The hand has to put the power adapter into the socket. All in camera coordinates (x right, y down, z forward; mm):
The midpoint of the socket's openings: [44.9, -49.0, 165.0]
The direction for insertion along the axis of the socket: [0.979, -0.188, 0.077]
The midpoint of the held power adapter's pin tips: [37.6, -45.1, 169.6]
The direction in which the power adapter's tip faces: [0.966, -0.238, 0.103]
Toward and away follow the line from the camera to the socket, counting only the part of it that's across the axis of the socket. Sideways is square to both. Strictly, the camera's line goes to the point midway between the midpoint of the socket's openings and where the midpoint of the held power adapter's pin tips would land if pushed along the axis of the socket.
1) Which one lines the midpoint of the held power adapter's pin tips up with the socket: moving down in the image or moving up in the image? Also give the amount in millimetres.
4 mm up

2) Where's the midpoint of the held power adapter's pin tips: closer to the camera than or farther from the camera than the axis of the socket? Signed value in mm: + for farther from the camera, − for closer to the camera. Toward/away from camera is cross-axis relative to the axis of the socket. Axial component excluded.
4

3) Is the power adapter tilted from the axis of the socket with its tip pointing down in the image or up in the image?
Up

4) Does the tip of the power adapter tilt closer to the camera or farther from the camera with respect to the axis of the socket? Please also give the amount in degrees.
2° farther
